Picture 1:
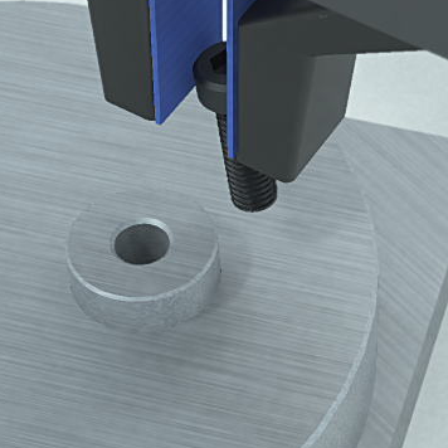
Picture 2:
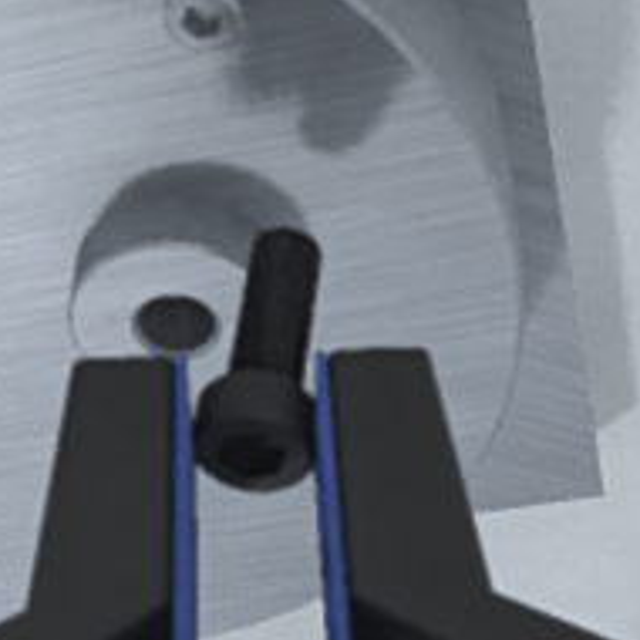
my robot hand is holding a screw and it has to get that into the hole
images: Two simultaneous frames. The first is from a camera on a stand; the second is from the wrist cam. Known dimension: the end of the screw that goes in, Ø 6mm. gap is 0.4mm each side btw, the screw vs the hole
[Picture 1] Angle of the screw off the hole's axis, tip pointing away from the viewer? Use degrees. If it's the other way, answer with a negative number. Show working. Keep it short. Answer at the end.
If it were straight, the screw would be seen about 43° from end-on
It's seen about 46° from end-on
Its back end leans 46 - 43 = 3° away from the viewer, so its tip points toward the viewer
Answer: -3

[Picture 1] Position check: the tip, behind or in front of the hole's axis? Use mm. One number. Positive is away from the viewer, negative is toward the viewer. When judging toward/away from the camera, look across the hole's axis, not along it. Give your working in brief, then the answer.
Picture 1: tip at [254, 197], hole at [141, 241]
Picture 2: tip at [287, 252], hole at [176, 327]
Let g be the gap along the axis, d the offset away from picture 1's camera, and s the offset to the right in picture 1
s ≈ 14.4 mm
In picture 1 it looks 3.7 mm out along the axis: 0.67 g + 0.74 d - 0.03 s = 3.7
In picture 2 it looks -6.8 mm out along the axis: 0.7 g - 0.52 d - 0.49 s = -6.8
Solving: g = 2.7 mm, d = 3.1 mm
Answer: 3.1

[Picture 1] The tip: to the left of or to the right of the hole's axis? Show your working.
Tip at [254, 197], hole at [141, 241]
Gap along the axis ≈ 2.8 mm
Pushed straight in, it lands at [255, 212]
Its miss has a component of 116.3 px to the right
Scale that way ≈ 8.07 px/mm
Offset = 116.3 / 8.07 = 14.4 mm
Answer: right
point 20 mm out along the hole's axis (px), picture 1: [126, 126]
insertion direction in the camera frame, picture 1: [-0.04, 0.64, 0.76]
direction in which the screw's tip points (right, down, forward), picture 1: [0.05, 0.68, 0.73]
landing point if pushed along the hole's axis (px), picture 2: [287, 230]
